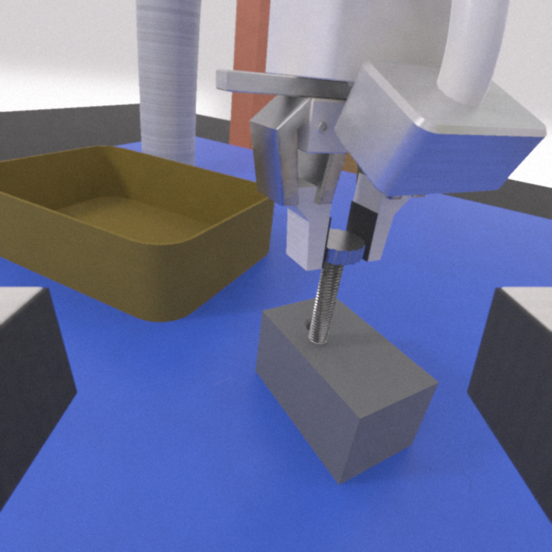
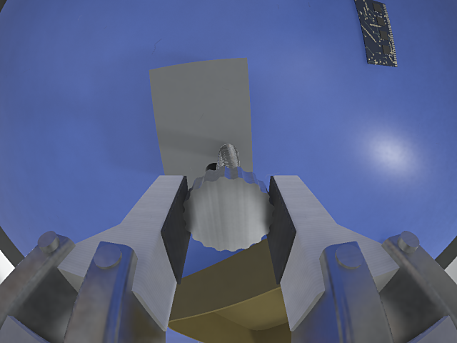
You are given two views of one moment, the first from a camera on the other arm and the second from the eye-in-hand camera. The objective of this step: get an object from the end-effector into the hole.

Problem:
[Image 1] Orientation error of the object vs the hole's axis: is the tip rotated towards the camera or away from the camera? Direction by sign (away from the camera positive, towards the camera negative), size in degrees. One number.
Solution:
0.0

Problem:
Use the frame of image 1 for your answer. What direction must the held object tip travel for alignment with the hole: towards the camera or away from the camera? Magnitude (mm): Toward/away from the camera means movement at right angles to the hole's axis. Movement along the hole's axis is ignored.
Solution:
away, 14.5 mm

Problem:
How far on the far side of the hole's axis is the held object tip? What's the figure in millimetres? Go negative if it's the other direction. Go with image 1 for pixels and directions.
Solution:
-14.5

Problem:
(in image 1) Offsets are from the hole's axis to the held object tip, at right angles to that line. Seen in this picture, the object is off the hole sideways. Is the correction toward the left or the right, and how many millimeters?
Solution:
Toward the left, 2.0 mm

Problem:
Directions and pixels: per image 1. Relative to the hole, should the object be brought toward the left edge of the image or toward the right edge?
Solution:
It should be brought toward the left edge.

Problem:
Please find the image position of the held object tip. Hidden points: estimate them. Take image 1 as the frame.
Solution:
(317,338)

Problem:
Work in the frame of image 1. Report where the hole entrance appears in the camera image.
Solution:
(316,325)

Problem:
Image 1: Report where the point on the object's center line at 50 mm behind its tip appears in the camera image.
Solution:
(335,251)

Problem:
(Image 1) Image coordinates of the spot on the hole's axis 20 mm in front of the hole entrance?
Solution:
(322,294)

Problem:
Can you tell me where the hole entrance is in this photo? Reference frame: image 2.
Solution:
(214,173)

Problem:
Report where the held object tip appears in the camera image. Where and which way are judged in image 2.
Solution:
(228,152)

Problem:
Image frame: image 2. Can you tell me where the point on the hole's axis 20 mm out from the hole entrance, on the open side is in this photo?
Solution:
(211,190)

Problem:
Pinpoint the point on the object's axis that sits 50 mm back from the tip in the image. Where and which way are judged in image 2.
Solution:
(228,206)

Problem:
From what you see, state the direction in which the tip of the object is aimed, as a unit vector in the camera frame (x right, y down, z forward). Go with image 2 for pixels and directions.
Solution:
[0.00, -0.39, 0.92]

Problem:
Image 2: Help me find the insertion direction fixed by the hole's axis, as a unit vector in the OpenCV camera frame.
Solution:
[0.00, -0.39, 0.92]

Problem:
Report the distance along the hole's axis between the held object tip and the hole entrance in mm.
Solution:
2.3 mm

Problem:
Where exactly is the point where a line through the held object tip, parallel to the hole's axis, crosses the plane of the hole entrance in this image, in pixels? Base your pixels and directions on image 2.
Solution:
(228,151)

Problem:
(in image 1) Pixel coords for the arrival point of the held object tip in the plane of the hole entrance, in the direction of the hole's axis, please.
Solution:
(316,342)
